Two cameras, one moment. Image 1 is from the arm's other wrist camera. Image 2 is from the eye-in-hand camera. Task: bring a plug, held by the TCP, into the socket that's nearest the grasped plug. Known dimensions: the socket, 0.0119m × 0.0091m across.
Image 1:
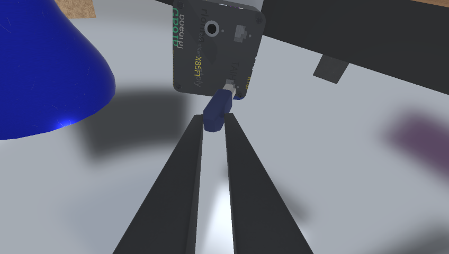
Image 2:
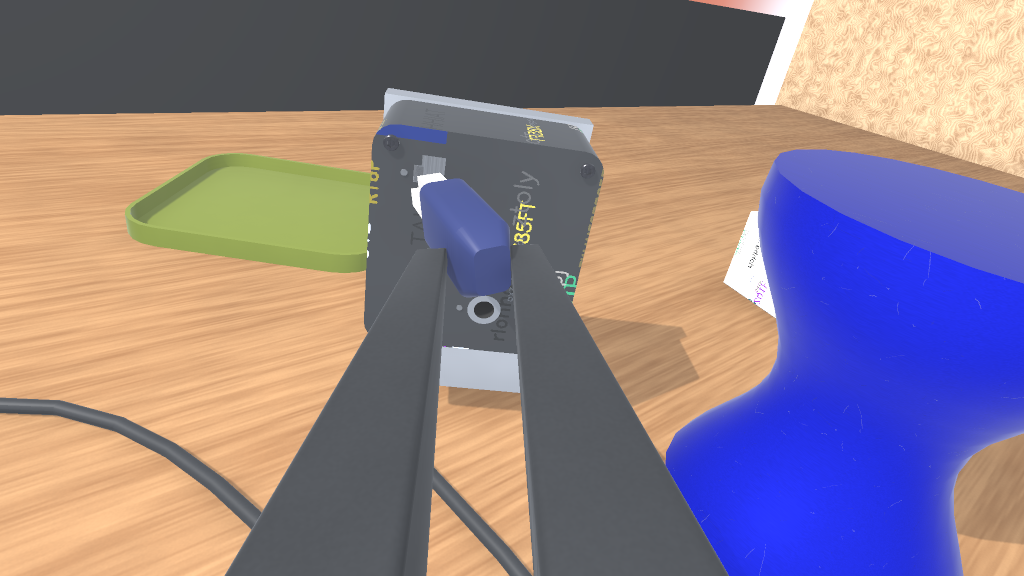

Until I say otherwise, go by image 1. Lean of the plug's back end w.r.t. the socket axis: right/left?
Left

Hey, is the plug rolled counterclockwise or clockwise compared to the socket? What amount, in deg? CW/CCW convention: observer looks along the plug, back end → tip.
Counterclockwise, 11.0 degrees

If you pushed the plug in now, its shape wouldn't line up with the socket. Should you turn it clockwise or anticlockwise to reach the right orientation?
Turn it clockwise.

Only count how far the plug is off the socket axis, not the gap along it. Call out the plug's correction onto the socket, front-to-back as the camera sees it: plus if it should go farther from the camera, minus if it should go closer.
+1.4 mm

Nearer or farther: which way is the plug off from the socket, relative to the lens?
Nearer
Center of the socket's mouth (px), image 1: (229,85)
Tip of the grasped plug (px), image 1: (229,90)
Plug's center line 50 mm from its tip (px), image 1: (210,124)
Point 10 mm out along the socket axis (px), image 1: (229,90)
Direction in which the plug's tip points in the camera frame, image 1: [0.29, -0.62, 0.73]
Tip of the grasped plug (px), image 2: (430,193)
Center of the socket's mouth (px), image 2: (432,175)
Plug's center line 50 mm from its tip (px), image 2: (490,267)
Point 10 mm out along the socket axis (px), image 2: (430,187)
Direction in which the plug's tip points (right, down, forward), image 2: [-0.37, -0.45, 0.81]
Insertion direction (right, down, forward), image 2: [-0.06, -0.50, 0.87]
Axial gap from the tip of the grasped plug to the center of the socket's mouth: 11.3 mm
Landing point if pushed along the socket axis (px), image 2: (432,180)
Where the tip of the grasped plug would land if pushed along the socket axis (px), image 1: (228,84)
